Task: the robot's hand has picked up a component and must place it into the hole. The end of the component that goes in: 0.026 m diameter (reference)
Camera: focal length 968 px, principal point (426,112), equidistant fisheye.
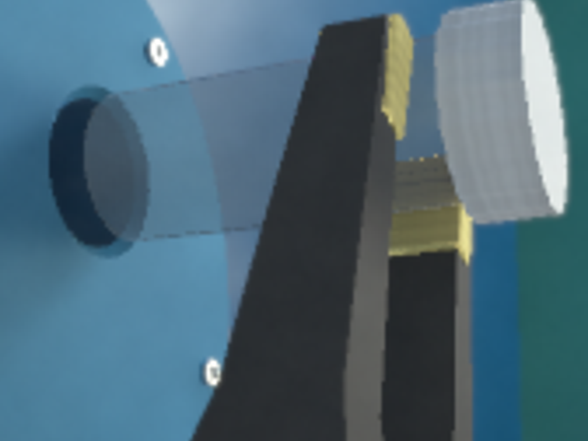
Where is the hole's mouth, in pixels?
(102,171)
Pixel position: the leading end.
(123,167)
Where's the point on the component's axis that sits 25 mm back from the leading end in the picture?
(249,149)
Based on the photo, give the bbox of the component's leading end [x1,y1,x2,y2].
[84, 101, 159, 234]
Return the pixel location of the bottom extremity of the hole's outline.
(113,245)
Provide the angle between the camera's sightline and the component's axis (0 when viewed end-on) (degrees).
56
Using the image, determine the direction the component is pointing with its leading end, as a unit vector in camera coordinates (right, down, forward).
[-0.95, 0.14, 0.27]
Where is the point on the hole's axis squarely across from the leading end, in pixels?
(123,168)
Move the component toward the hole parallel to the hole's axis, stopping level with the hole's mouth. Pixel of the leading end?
(102,170)
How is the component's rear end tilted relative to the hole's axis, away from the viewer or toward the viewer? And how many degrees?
0°
